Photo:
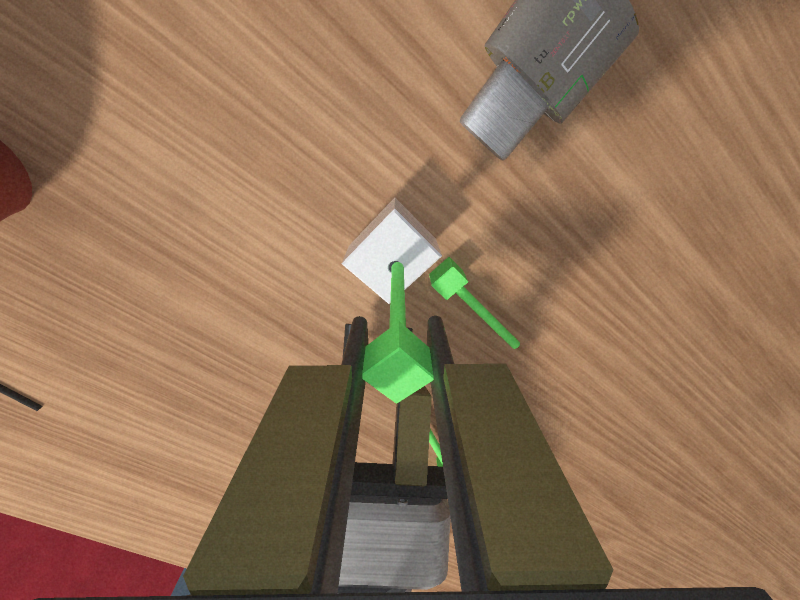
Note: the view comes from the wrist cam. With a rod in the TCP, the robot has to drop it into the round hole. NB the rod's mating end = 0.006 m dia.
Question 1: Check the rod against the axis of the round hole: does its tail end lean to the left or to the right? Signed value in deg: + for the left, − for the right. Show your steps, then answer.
Tip at [397, 266]
50 mm back along its center line: [397, 326]
If it were straight, that would be at [398, 319]
The difference has a component of 0.3 px to the left
At about 2.77 px/mm, that's 0.3 / 2.77 = 0.1 mm
Its tail end leans asin(0.1 / 50) = 0° that way
Final answer: 0
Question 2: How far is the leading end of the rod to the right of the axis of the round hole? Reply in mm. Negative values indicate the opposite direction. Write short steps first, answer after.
Tip at [397, 266], round hole at [394, 267]
Gap along the axis ≈ 0.3 mm
Pushed straight in, it lands at [397, 266]
Its miss has a component of 2.8 px to the right
Scale that way ≈ 2.0 px/mm
Offset = 2.8 / 2.0 = 1.4 mm
Final answer: 1.4
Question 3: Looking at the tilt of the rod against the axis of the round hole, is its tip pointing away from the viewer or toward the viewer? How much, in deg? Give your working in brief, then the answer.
If it were straight, the rod would be seen about 22° from end-on
It's seen about 26° from end-on
Its tail end leans 26 - 22 = 4° away from the viewer, so its tip points toward the viewer
Final answer: 4 degrees toward
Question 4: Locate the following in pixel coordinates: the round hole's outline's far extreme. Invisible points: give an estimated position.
[394, 273]
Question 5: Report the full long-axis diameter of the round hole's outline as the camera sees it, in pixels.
13
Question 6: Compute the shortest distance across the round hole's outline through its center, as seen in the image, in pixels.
12
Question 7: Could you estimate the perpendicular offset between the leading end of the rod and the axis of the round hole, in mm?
1.5
